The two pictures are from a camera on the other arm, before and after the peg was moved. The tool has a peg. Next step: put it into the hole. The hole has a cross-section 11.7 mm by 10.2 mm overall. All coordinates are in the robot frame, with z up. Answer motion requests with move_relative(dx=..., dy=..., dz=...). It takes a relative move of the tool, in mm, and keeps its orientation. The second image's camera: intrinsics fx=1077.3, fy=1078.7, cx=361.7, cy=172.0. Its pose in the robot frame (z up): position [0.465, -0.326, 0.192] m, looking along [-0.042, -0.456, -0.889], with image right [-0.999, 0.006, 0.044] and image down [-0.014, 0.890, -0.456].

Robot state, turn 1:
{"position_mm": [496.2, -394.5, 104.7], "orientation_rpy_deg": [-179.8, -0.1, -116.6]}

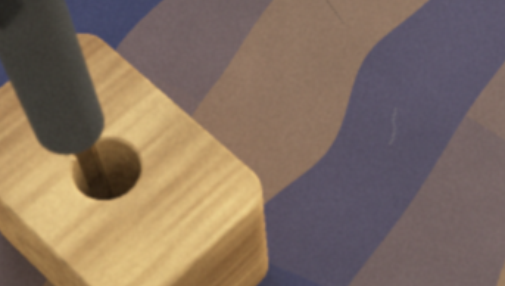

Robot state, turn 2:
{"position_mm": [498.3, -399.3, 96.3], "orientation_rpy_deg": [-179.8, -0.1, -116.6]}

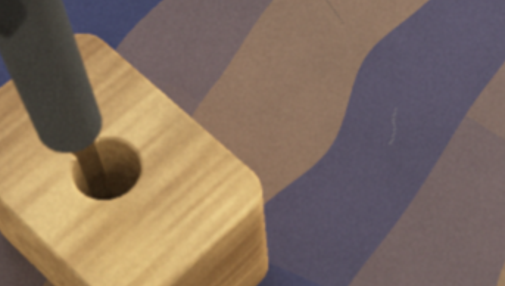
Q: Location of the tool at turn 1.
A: [496.2, -394.5, 104.7]
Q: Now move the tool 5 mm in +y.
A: move_relative(dx=0.0, dy=5.0, dz=0.0)
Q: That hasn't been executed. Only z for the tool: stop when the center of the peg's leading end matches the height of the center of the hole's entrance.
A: move_relative(dx=0.0, dy=0.0, dz=-12.7)
